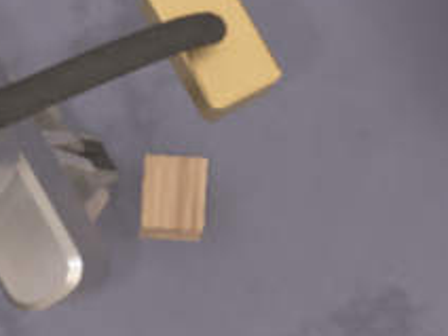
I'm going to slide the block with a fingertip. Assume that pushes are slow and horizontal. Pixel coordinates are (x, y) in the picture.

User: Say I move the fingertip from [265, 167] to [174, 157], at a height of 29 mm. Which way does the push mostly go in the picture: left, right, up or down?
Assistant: left

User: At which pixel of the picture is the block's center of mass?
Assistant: [172, 198]

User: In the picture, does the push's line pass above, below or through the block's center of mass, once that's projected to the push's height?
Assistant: Above it

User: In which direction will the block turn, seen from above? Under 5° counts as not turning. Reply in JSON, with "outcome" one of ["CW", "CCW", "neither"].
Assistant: {"outcome": "CCW"}
